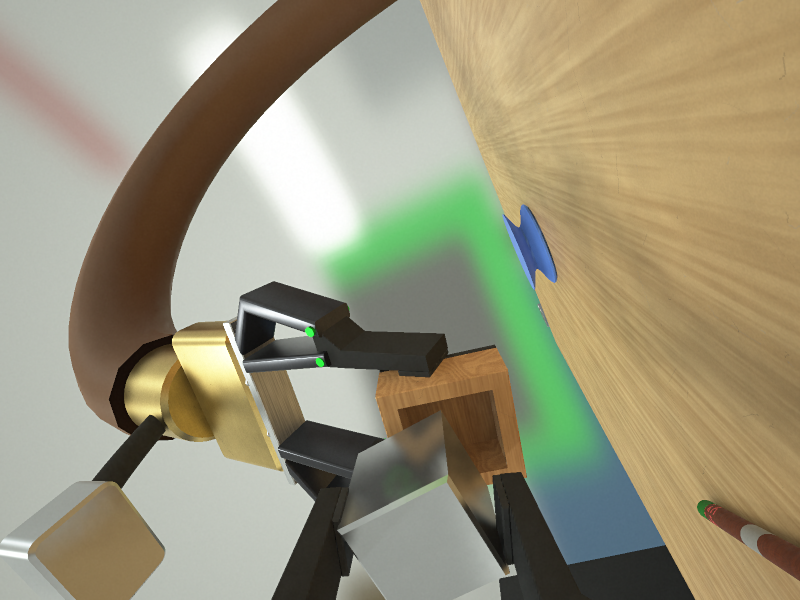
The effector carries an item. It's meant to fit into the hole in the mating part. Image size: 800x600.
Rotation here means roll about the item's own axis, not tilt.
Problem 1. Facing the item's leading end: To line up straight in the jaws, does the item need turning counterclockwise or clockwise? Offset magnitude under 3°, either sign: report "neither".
counterclockwise
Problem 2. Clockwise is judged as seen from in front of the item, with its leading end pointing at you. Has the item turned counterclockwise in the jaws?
no
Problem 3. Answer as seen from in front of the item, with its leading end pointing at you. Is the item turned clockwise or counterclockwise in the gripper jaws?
clockwise
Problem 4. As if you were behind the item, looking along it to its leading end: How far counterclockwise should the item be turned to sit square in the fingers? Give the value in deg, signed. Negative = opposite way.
-24
